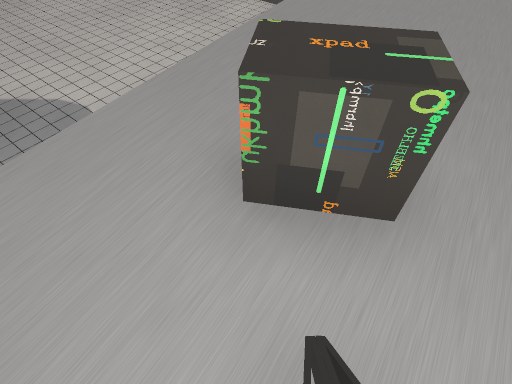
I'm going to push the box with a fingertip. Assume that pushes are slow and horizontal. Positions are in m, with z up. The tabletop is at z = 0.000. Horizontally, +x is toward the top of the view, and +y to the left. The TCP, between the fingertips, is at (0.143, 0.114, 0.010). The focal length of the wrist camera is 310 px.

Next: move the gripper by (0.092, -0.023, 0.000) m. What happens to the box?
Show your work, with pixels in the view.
The push goes from (314, 345) to (337, 159).
In the view, it goes mostly up.
The center of mass is at (330, 125). Projected to the push's height, it's at (321, 164).
The push's line passes right of the center of mass.
Pushing up, right of the center of mass, turns it counterclockwise.
Answer: It slides, and turns counterclockwise by about 25° (seen from above).

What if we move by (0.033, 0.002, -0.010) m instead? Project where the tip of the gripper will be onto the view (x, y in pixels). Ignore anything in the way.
(298, 269)
